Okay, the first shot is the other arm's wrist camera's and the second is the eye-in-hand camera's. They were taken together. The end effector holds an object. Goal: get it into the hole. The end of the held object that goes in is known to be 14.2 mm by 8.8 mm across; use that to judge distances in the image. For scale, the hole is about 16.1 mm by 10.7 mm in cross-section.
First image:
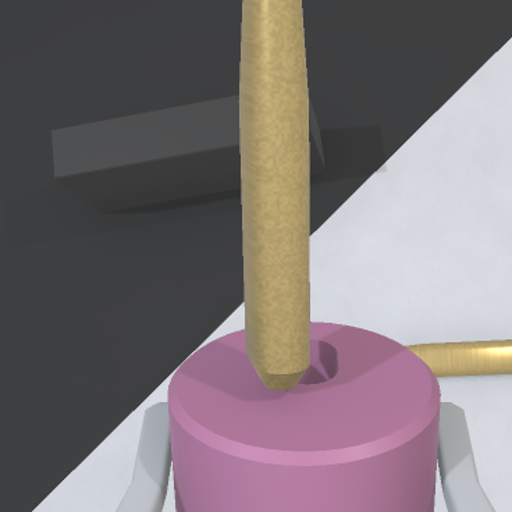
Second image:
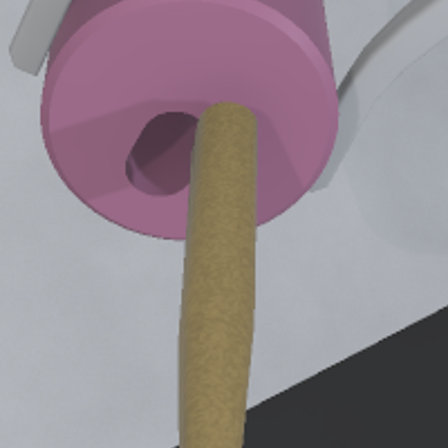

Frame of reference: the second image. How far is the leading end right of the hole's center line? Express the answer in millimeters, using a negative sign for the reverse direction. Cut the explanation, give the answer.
8.7
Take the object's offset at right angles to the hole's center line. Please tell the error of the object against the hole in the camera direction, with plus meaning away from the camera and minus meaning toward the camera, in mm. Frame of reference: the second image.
-6.7 mm
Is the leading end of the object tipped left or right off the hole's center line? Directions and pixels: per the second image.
right
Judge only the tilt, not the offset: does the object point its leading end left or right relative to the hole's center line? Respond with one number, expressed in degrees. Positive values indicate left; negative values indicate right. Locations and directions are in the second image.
-2
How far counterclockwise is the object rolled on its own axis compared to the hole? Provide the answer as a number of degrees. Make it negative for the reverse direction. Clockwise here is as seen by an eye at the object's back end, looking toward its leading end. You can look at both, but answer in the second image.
18
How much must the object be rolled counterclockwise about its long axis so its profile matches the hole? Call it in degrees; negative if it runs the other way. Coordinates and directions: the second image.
-18
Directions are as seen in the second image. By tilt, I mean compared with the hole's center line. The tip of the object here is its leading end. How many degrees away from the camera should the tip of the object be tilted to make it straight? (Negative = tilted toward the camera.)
4°
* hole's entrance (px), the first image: (306, 360)
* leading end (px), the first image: (277, 379)
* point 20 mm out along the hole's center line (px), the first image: (305, 252)
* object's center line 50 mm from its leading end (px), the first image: (272, 63)
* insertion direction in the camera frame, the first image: [0.02, 0.93, 0.37]
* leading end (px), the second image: (225, 124)
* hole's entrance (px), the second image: (167, 154)
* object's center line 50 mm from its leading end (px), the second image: (214, 370)
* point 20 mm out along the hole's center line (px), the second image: (164, 233)
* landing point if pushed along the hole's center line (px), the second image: (225, 117)
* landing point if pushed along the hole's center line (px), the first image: (277, 390)
